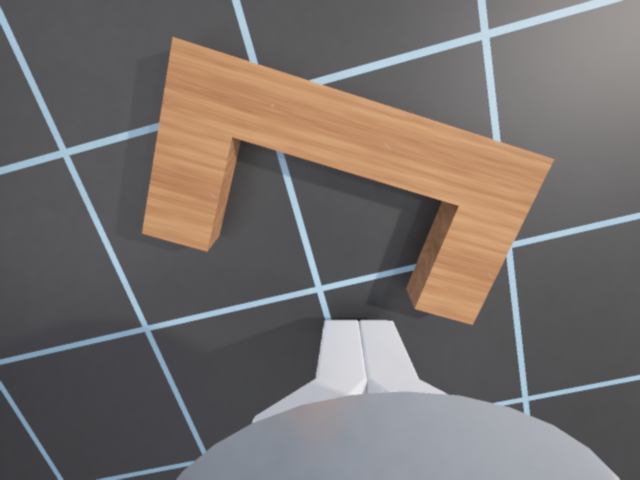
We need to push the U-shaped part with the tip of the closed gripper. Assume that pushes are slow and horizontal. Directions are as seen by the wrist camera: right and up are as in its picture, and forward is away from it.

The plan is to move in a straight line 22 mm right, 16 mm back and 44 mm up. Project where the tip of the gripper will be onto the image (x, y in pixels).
(450, 196)

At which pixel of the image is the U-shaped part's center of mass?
(346, 171)

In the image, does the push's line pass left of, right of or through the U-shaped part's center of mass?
Right of it

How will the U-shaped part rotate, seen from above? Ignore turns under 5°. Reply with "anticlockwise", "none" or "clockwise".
anticlockwise
